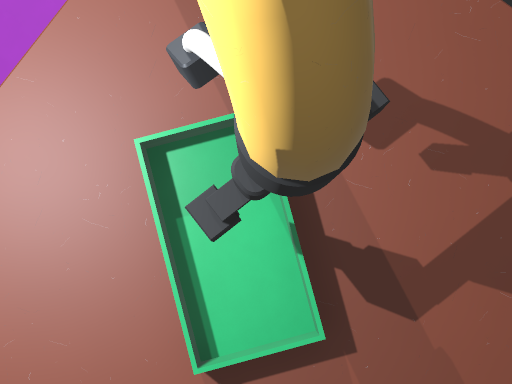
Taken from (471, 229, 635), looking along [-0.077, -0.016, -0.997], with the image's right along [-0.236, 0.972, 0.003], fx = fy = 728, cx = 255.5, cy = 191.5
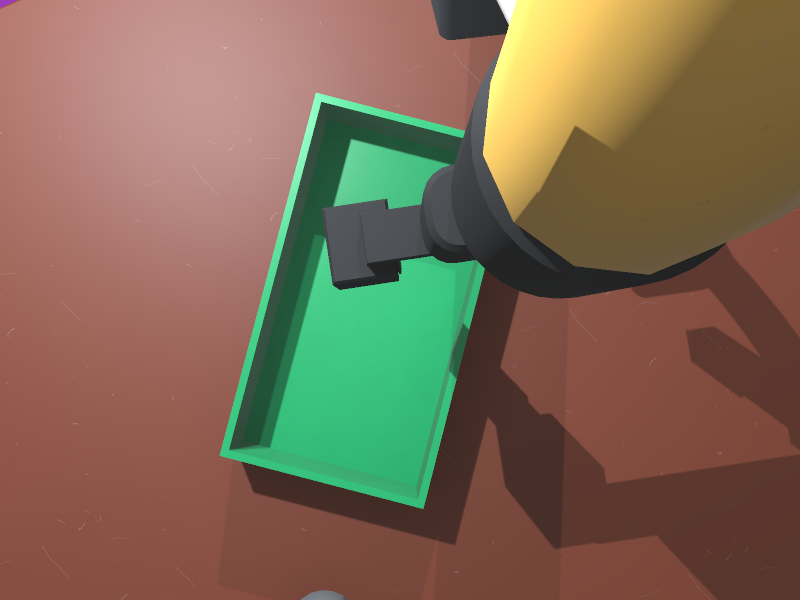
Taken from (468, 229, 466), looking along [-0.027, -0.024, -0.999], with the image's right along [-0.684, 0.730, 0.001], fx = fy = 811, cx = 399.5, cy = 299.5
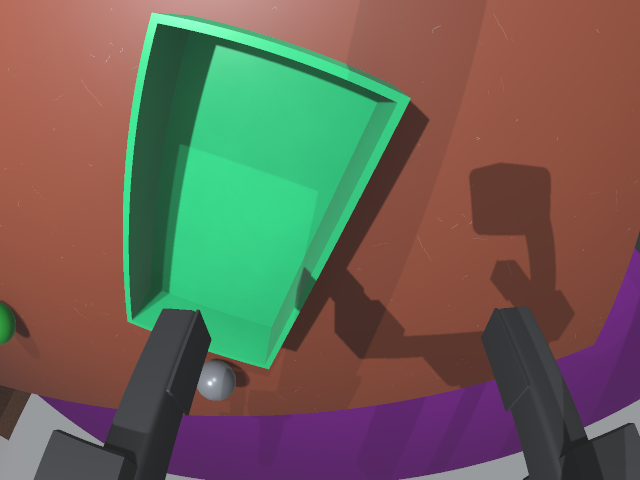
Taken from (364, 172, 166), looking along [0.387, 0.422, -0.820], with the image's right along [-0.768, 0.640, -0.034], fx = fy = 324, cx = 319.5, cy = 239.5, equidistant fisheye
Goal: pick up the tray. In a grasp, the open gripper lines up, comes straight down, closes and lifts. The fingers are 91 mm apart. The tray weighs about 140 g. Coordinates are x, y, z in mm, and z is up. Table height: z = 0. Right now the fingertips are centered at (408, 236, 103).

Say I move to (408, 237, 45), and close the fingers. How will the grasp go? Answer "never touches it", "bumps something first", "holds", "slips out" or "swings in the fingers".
never touches it

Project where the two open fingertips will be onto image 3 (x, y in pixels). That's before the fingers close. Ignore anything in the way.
(247, 229) and (445, 228)

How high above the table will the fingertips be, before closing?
45 mm
